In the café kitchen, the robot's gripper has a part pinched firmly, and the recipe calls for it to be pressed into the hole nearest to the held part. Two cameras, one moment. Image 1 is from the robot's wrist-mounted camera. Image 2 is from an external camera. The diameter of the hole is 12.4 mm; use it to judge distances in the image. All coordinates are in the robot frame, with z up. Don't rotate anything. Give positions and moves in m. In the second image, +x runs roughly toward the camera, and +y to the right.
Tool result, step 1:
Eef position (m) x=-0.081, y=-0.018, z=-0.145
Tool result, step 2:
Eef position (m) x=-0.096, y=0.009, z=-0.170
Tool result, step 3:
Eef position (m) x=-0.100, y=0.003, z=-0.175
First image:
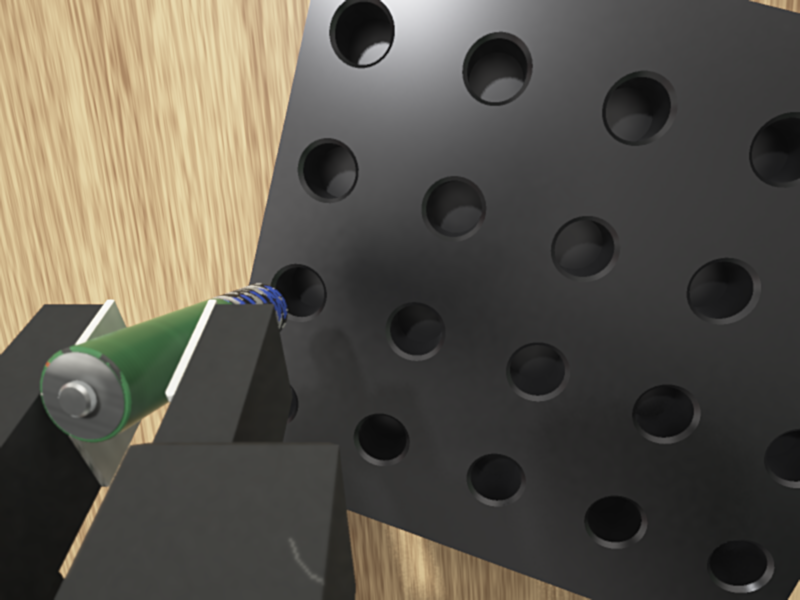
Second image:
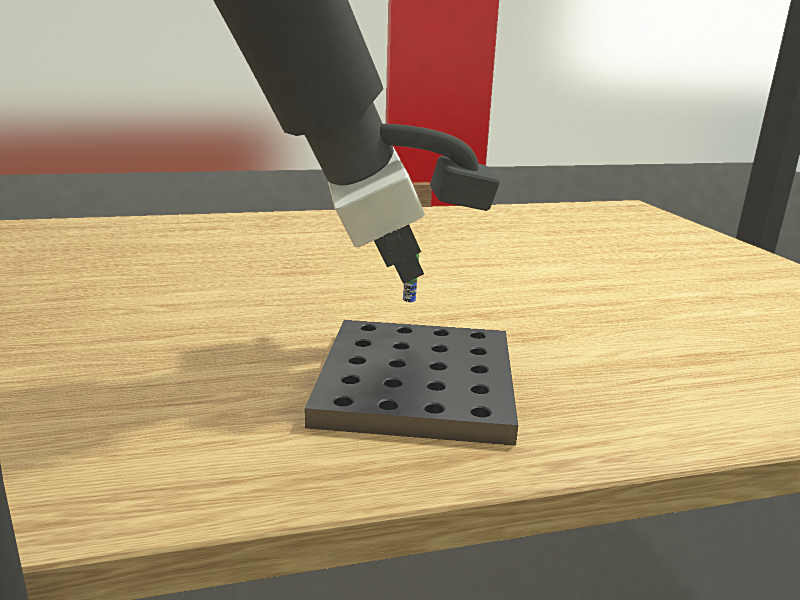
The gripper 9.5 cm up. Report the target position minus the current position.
x=0.000, y=0.000, z=0.095
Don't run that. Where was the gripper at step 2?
x=-0.096, y=0.009, z=-0.170
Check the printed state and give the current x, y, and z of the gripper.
x=-0.100, y=0.003, z=-0.175
